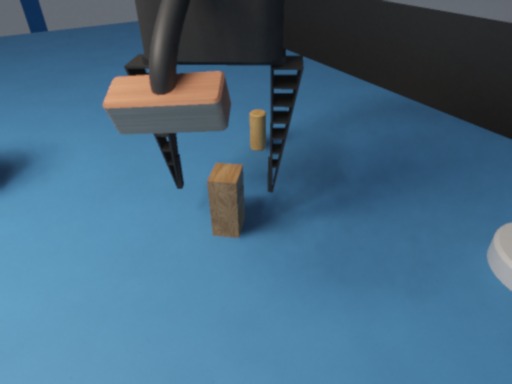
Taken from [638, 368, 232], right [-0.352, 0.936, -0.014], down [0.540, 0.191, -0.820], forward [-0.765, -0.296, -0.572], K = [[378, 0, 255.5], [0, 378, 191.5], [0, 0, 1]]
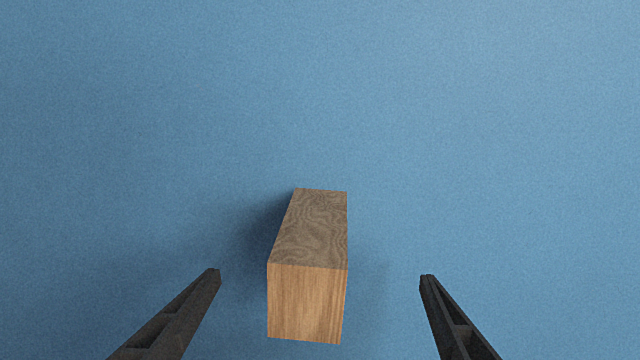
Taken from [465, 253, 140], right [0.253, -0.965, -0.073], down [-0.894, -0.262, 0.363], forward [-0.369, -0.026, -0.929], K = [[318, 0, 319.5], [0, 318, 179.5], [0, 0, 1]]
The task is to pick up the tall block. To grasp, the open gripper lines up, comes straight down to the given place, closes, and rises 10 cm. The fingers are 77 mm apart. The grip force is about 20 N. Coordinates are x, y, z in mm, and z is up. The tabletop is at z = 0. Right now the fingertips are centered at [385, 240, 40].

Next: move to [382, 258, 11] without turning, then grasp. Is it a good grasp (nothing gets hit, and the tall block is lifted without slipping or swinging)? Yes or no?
Yes

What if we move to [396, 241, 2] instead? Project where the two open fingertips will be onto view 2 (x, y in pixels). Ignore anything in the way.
[250, 206] and [408, 209]

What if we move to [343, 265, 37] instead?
[157, 330] and [327, 337]
